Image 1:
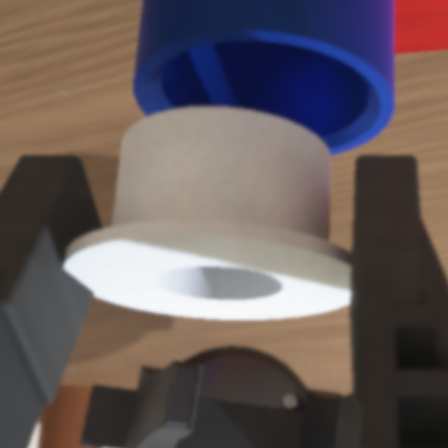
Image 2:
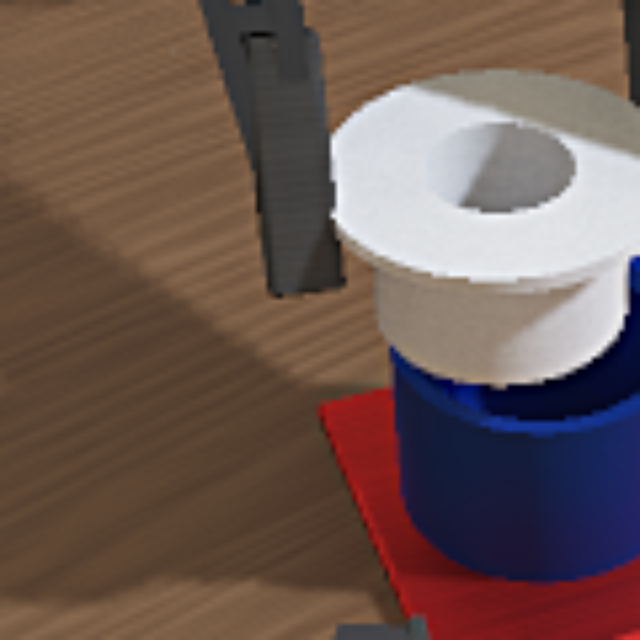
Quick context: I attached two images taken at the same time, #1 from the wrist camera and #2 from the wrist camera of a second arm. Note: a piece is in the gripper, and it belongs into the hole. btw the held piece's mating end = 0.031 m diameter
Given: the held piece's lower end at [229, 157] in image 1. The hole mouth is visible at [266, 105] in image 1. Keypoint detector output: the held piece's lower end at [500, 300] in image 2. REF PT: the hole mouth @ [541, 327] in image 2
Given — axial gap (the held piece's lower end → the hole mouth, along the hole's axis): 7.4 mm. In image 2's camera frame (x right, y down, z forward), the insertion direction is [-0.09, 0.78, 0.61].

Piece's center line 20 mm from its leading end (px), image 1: [220, 284]
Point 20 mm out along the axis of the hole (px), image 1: [259, 229]
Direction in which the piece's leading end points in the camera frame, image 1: [0.00, -0.95, 0.33]
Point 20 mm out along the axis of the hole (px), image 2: [541, 200]
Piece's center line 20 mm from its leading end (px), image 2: [498, 166]
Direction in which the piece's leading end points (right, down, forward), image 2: [-0.09, 0.78, 0.61]
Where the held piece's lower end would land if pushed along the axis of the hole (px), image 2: [501, 346]
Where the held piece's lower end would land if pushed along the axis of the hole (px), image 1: [232, 113]

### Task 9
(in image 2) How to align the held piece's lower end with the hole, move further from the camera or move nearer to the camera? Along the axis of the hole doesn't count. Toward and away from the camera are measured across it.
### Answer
Further

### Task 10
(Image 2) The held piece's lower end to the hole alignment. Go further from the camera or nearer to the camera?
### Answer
Further

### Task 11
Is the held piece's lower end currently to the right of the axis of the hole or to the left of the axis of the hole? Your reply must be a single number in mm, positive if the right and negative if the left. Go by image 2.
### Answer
-5.1

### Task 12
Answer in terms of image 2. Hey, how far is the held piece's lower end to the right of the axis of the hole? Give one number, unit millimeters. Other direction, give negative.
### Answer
-5.1

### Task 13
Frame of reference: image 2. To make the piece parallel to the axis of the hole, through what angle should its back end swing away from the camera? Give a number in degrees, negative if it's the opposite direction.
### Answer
0

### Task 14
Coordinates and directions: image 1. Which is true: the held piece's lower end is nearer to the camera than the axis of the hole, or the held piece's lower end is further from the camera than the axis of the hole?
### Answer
Further

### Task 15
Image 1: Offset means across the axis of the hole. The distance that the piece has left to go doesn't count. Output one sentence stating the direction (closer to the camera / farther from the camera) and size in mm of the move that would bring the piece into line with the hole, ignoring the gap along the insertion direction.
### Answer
Move it 3.5 mm closer to the camera.

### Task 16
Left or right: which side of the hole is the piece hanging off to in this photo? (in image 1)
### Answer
left

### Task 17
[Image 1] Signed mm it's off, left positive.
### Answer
5.1 mm
